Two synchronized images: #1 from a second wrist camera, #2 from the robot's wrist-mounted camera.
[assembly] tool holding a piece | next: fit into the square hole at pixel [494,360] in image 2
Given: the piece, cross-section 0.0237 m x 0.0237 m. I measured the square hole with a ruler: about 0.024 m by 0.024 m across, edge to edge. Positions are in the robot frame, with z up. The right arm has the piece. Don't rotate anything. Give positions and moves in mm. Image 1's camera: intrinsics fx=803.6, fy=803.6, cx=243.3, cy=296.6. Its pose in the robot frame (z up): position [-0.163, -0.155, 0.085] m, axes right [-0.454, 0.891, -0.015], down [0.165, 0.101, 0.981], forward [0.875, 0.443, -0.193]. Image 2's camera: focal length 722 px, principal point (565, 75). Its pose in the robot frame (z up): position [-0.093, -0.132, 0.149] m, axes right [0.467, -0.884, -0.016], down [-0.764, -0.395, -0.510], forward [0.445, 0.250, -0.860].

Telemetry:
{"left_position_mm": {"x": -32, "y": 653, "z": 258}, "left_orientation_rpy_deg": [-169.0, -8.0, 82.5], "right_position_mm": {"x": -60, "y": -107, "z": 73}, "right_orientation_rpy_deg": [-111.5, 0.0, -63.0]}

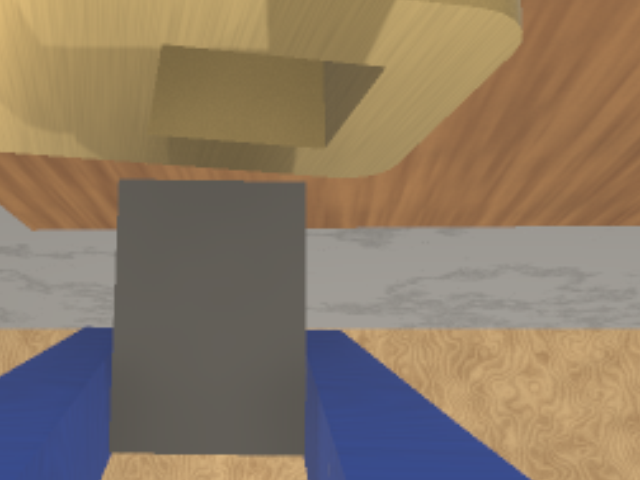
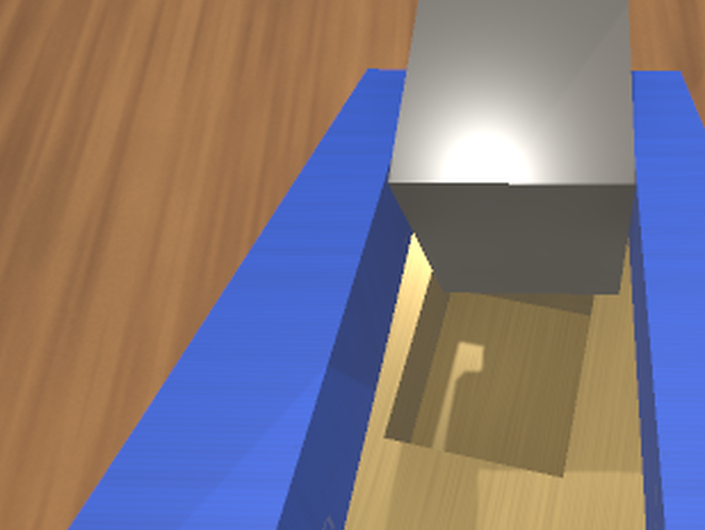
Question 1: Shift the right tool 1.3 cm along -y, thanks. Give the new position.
{"x": -60, "y": -120, "z": 73}
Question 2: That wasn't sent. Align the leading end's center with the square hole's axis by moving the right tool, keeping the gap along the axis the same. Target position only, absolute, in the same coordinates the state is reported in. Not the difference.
{"x": -79, "y": -111, "z": 73}
